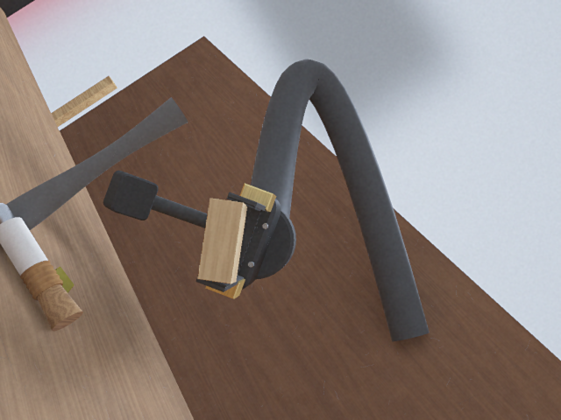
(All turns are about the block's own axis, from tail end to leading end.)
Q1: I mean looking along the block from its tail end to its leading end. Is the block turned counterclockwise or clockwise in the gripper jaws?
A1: Clockwise
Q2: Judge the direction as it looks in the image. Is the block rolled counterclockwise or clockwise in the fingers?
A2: Counterclockwise
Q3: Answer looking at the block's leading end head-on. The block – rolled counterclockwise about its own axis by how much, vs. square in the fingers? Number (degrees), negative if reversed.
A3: 12
